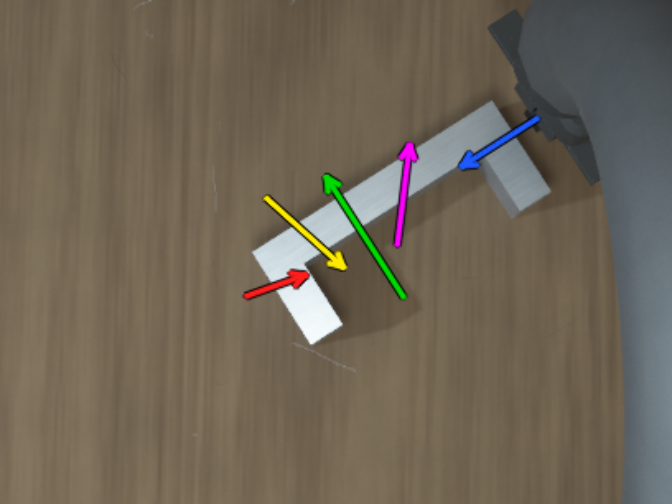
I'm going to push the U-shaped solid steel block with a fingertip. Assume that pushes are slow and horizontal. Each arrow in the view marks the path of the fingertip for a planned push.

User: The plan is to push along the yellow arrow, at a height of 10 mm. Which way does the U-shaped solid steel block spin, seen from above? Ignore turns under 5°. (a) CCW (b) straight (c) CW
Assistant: a
